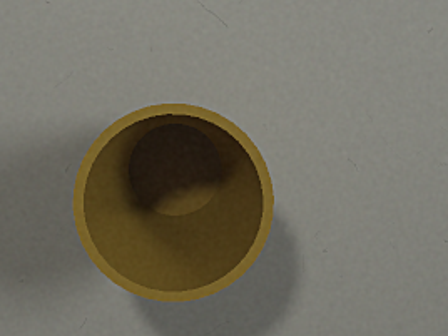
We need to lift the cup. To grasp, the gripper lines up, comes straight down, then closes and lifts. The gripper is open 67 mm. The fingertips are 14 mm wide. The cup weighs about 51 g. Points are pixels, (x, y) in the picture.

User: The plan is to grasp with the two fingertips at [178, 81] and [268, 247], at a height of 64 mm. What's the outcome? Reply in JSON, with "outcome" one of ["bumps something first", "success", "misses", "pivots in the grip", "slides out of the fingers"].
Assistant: {"outcome": "success"}
